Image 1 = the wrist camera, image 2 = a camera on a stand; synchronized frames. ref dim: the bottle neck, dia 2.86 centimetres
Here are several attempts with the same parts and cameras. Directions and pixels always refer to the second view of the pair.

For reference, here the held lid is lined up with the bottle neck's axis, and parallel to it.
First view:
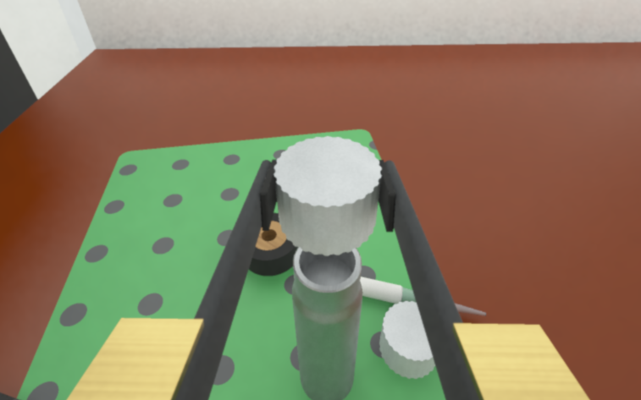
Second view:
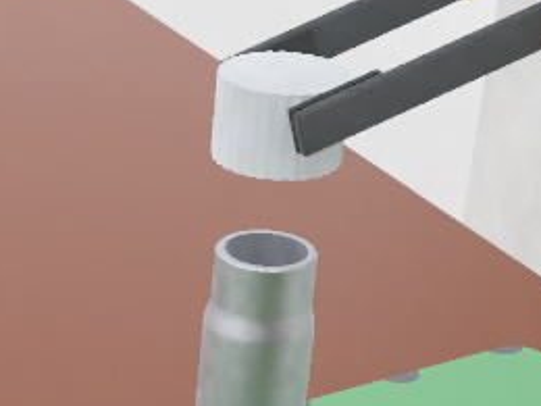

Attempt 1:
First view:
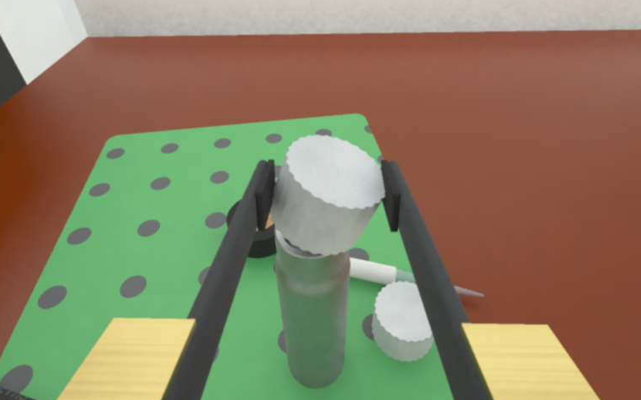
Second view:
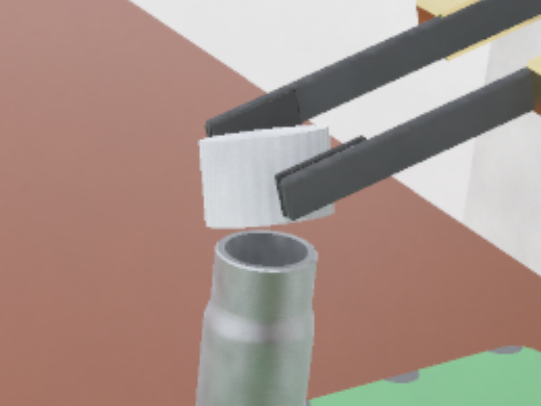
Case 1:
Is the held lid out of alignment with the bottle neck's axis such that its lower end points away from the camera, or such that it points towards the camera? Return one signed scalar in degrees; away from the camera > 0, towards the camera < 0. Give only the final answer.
-16
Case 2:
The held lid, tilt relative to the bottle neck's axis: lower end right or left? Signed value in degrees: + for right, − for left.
10
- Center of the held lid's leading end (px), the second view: [269, 218]
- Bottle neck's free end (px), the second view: [266, 249]

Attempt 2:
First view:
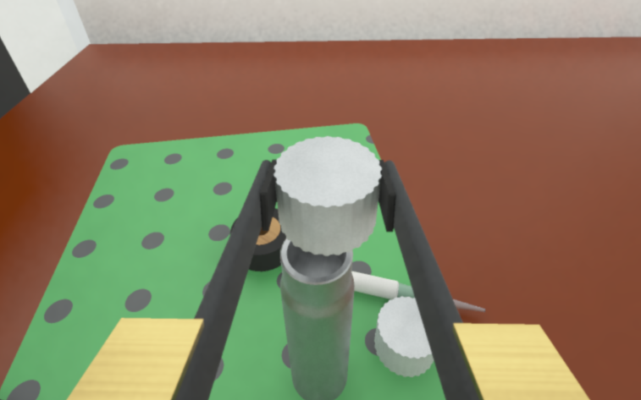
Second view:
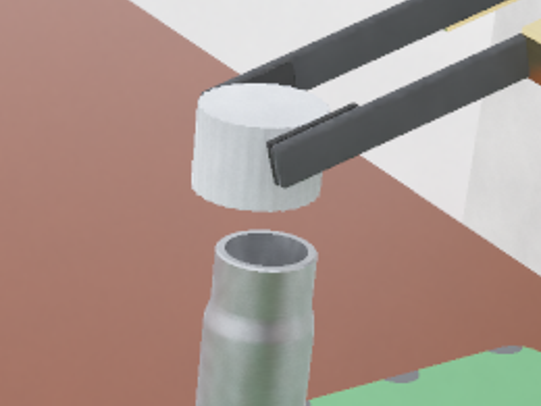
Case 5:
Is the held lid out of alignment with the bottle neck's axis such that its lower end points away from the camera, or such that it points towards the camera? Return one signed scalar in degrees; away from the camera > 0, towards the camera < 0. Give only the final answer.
0
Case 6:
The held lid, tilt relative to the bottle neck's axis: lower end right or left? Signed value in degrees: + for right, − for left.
0
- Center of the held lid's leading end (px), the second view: [255, 187]
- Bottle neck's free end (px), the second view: [266, 249]

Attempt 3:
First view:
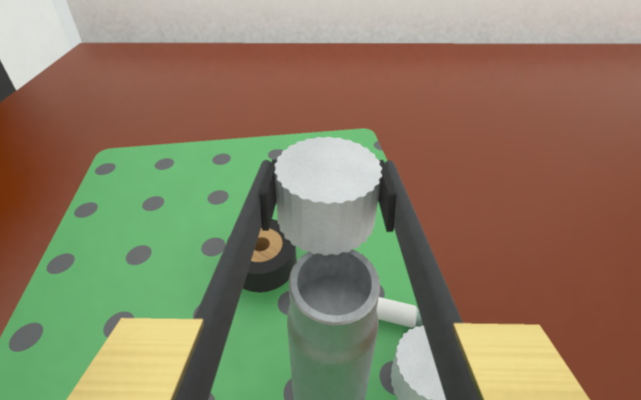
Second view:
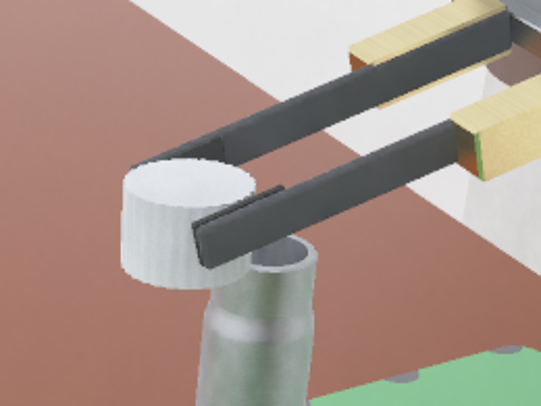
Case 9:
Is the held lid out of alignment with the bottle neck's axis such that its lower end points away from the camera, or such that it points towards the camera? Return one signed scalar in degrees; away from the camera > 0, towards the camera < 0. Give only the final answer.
0
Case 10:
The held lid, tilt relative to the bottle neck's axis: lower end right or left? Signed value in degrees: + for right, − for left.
2
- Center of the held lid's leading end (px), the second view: [185, 263]
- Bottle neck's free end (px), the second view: [266, 249]
